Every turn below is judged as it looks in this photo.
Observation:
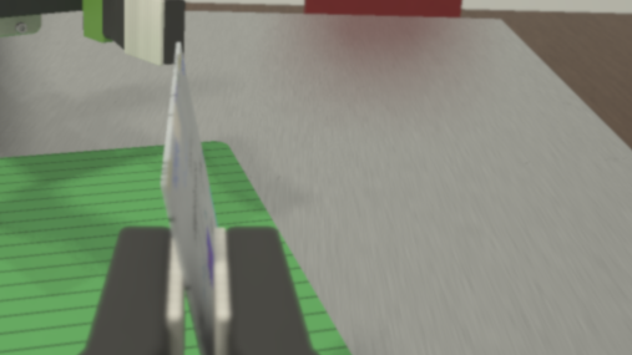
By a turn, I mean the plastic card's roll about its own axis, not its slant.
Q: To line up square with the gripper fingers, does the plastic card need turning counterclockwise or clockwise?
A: Clockwise
